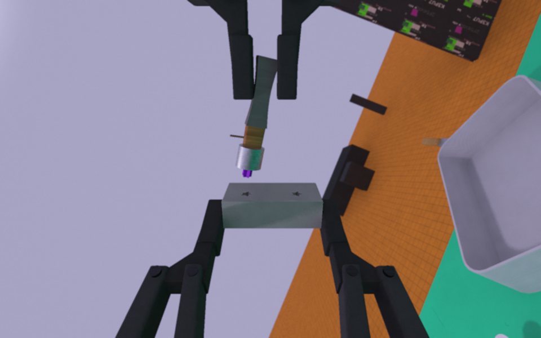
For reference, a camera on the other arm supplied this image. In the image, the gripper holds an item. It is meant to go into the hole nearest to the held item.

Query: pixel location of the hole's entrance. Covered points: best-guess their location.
(246, 193)
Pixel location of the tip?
(246, 176)
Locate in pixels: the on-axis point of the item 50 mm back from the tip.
(264, 78)
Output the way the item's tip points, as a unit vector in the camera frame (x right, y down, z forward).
[-0.20, 0.92, 0.33]
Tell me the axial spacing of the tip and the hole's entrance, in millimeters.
8 mm
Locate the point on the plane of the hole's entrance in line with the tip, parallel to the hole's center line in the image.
(247, 190)
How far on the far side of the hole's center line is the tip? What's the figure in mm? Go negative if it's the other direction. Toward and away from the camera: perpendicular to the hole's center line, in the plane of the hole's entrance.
4
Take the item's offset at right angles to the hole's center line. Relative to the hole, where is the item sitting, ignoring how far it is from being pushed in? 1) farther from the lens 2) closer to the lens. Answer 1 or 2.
1
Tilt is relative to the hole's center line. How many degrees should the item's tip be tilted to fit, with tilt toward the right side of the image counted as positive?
11.5°
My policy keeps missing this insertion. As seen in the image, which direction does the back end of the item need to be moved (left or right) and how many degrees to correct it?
Left, 11.5 degrees
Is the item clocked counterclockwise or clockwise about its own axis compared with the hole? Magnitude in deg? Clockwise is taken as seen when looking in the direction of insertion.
Hard to tell from this view: somewhere between 6.0° clockwise and 43.0° counterclockwise. A closer look or another angle would help.
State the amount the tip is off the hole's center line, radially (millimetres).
4 mm
